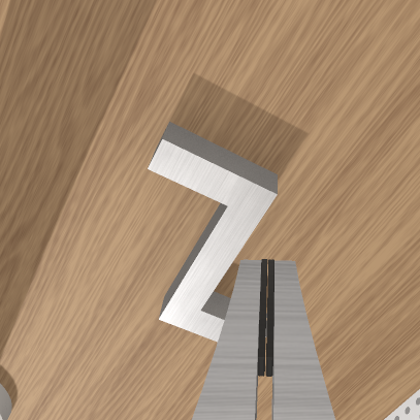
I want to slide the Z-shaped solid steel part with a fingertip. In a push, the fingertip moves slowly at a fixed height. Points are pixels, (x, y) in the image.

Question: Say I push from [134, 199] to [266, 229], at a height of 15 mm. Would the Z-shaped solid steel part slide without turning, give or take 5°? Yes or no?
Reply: No
